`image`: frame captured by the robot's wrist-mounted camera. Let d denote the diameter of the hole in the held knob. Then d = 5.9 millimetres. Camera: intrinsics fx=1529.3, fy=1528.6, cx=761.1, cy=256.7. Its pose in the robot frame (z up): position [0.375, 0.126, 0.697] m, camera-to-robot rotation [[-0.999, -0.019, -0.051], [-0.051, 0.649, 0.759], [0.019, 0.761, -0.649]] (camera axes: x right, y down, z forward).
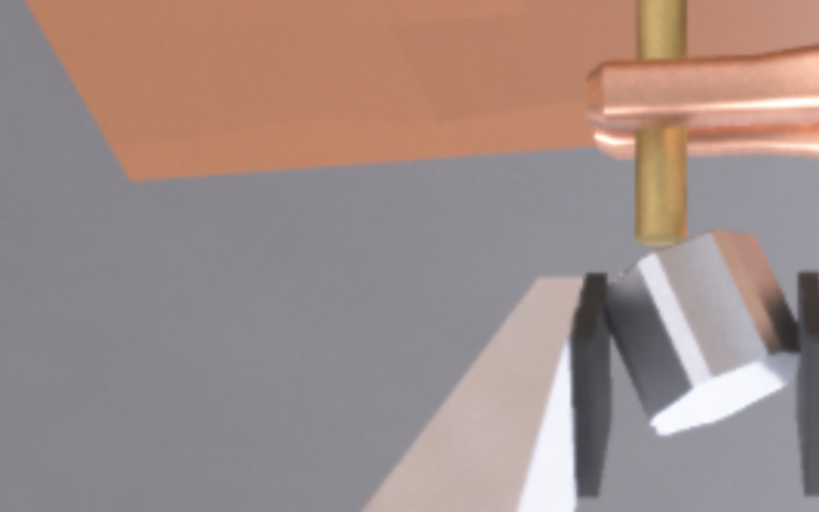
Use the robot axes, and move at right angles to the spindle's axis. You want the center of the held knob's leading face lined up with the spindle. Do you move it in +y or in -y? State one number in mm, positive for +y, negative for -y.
3.6

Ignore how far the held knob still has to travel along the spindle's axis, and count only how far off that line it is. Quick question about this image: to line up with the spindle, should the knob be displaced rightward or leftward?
It should be displaced leftward.

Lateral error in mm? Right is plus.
1.5 mm

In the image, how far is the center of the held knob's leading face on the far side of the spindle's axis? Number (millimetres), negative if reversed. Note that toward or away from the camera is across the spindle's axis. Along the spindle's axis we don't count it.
-4.1

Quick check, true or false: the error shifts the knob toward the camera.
True

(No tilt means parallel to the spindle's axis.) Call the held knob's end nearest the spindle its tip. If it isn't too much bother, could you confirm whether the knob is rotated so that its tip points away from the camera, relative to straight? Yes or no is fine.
Yes

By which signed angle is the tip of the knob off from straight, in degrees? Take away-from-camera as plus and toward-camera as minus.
+8°

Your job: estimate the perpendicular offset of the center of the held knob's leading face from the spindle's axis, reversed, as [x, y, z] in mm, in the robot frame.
[1.6, 3.6, -1.9]

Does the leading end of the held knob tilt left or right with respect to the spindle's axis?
left

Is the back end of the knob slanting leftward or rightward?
It slants rightward.

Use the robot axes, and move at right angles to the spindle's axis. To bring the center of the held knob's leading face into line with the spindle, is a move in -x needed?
no

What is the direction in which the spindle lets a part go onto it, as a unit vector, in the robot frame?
[0.02, -0.48, -0.88]

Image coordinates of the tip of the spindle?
(660, 240)

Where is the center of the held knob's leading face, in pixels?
(675, 270)

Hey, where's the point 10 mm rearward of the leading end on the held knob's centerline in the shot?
(714, 355)

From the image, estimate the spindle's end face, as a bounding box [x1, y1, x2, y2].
[634, 234, 686, 245]

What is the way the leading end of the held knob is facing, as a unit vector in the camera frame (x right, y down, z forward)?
[-0.41, -0.86, 0.29]

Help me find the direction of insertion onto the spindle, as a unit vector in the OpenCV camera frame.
[-0.01, -0.98, 0.20]

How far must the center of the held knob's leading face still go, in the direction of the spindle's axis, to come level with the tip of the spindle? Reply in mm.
4.1 mm

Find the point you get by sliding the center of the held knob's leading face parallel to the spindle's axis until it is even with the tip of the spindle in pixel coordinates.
(675, 232)
